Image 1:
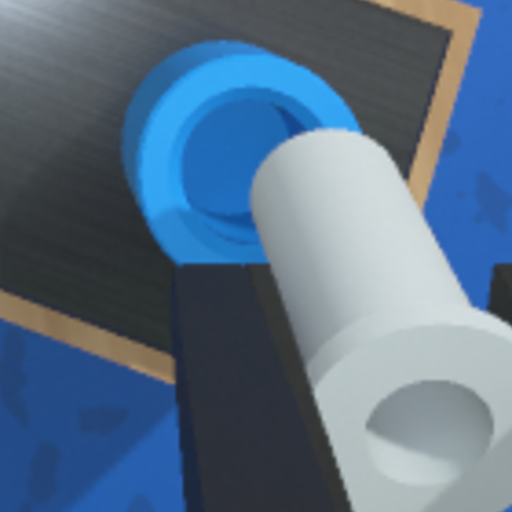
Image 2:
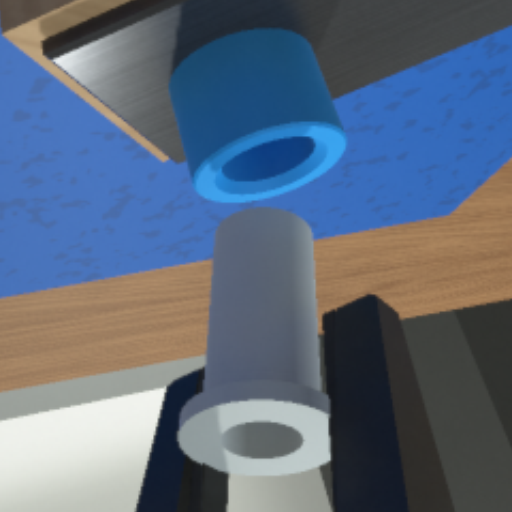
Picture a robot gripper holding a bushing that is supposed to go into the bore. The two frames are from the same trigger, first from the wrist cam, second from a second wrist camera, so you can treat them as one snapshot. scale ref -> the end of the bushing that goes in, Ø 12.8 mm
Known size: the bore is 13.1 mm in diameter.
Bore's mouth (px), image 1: (253, 174)
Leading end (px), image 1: (325, 194)
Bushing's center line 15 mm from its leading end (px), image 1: (379, 320)
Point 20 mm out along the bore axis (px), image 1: (305, 224)
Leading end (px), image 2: (263, 239)
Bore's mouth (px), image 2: (271, 167)
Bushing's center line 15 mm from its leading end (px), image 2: (262, 346)
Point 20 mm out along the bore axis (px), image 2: (319, 314)
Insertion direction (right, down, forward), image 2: [-0.28, -0.81, 0.51]
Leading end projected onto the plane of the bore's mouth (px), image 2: (246, 181)
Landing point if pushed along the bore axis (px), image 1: (302, 176)
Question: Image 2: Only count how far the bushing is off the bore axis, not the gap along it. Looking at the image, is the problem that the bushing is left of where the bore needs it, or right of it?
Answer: It's left of it.
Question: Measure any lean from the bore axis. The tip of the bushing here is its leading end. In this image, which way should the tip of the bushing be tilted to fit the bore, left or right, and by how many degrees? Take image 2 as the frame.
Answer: Left, 13 degrees
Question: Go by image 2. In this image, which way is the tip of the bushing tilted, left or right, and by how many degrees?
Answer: Right, 13 degrees
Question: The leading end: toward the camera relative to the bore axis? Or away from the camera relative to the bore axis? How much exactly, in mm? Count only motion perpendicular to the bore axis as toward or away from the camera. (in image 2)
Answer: 2.2 mm away
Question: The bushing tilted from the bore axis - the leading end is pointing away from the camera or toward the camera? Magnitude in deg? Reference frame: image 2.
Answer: 21 degrees away
